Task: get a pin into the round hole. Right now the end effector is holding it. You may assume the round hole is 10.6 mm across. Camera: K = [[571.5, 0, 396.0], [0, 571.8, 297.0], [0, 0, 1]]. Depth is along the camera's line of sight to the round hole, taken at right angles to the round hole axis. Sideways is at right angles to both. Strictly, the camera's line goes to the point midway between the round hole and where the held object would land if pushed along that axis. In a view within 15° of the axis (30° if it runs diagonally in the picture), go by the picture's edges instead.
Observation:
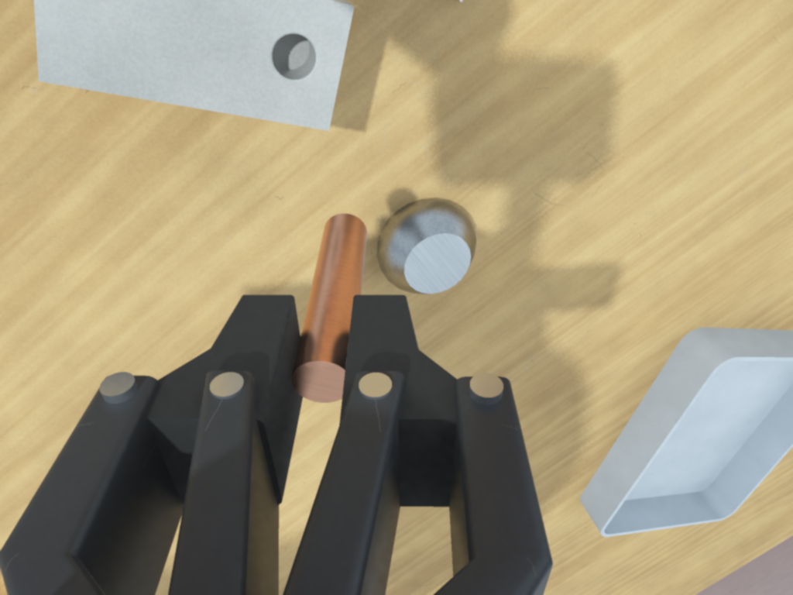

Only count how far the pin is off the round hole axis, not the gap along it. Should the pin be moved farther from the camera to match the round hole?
No
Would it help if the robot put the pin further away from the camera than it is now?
No
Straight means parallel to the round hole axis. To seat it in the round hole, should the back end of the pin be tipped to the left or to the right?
right
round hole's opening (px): (294, 57)
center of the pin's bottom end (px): (345, 232)
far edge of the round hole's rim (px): (304, 78)
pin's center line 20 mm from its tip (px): (337, 283)
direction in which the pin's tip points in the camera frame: [0.01, -0.62, 0.79]
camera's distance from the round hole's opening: 15.1 cm
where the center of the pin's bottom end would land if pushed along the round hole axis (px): (321, 180)
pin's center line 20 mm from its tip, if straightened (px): (366, 278)
